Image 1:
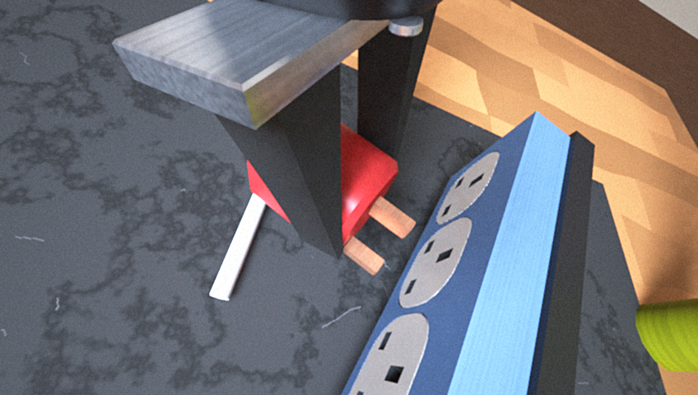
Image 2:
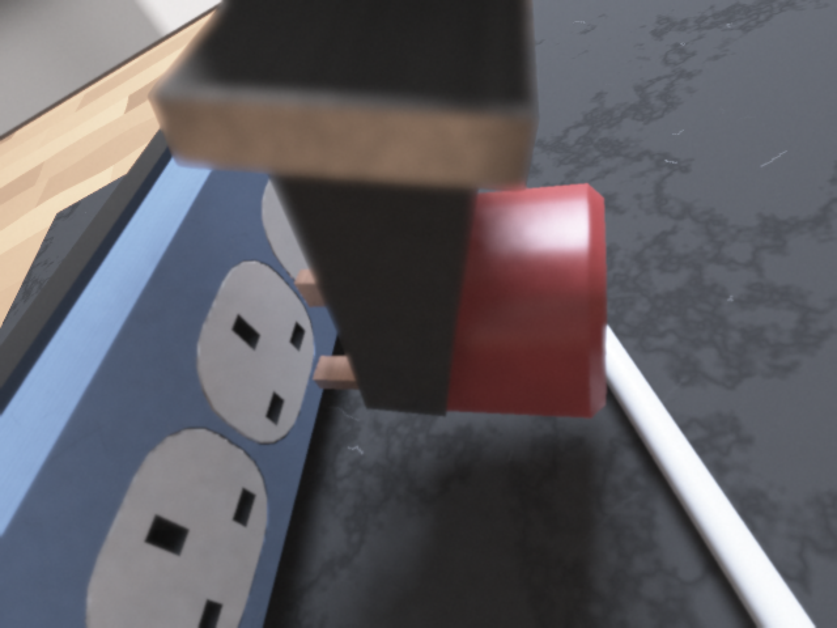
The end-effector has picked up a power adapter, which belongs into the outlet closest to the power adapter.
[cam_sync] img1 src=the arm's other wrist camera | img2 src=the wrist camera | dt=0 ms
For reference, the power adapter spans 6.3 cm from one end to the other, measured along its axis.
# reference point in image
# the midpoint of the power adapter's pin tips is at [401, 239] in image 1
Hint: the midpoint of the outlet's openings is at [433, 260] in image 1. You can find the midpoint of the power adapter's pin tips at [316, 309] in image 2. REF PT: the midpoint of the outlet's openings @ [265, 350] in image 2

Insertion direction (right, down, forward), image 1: [0.79, 0.61, 0.02]
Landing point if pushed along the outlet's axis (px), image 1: [437, 266]
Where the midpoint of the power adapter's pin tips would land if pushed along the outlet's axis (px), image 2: [257, 321]
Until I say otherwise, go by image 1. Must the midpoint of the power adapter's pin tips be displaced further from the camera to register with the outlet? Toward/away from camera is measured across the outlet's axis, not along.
Yes
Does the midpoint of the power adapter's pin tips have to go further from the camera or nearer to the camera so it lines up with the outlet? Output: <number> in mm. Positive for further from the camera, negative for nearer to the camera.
7
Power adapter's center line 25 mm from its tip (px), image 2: [418, 308]
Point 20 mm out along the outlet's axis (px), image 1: [394, 230]
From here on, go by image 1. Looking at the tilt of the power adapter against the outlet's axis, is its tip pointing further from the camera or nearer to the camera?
Nearer
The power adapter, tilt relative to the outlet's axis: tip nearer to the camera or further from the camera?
Nearer
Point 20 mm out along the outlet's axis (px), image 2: [334, 338]
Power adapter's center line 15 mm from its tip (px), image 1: [370, 215]
